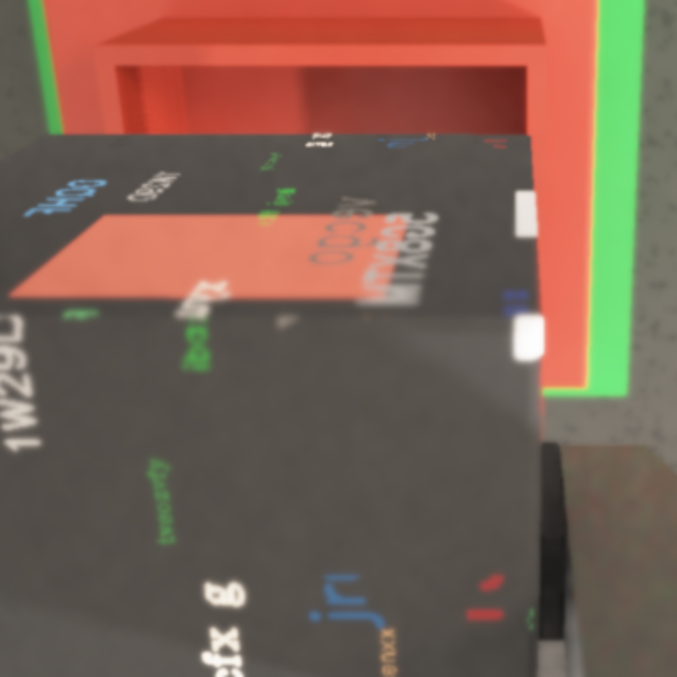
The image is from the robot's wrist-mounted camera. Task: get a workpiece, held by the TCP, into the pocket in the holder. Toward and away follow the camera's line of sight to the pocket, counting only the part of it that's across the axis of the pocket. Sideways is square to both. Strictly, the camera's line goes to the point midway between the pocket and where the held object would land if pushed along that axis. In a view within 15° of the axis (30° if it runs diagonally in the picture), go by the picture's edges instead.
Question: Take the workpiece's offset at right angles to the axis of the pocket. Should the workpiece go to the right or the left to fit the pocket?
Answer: It should go to the left.
